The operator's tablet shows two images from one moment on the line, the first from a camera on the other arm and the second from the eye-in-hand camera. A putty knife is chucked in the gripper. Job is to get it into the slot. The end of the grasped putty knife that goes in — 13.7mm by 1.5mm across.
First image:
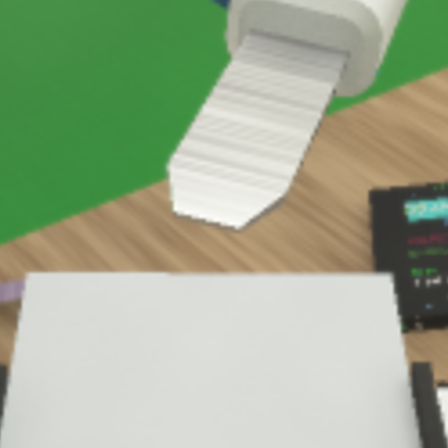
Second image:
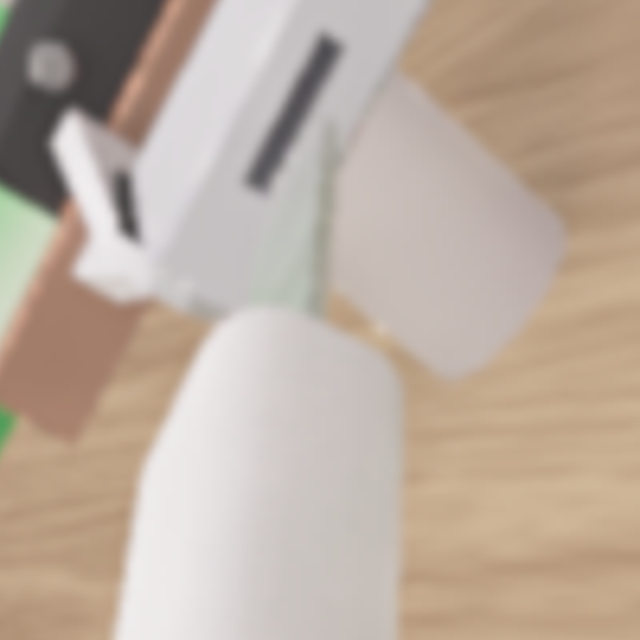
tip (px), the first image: (205, 222)
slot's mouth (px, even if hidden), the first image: (203, 310)
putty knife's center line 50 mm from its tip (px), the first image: (311, 24)
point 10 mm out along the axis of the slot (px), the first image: (203, 251)
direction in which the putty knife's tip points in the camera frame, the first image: [-0.19, 0.64, -0.75]
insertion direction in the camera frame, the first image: [0.10, 0.67, -0.74]
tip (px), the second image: (301, 149)
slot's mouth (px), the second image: (292, 115)
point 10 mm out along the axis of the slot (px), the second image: (303, 139)
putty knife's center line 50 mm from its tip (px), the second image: (268, 482)
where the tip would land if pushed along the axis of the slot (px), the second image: (286, 114)
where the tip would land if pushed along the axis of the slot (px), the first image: (205, 306)
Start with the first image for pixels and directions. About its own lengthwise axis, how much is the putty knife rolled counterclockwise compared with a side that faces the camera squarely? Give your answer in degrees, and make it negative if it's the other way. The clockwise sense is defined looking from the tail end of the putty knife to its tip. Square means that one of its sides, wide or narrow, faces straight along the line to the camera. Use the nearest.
-17.8
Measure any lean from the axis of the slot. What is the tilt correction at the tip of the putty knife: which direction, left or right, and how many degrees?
Right, 16.6°
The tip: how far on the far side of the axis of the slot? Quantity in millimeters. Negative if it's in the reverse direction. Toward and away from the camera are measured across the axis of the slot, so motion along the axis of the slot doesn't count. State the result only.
-0.5
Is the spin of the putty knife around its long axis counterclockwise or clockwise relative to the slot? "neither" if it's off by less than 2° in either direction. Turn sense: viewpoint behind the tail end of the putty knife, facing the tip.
counterclockwise
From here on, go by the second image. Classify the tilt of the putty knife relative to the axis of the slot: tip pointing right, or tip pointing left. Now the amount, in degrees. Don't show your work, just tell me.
right, 8.3°
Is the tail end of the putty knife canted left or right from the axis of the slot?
left
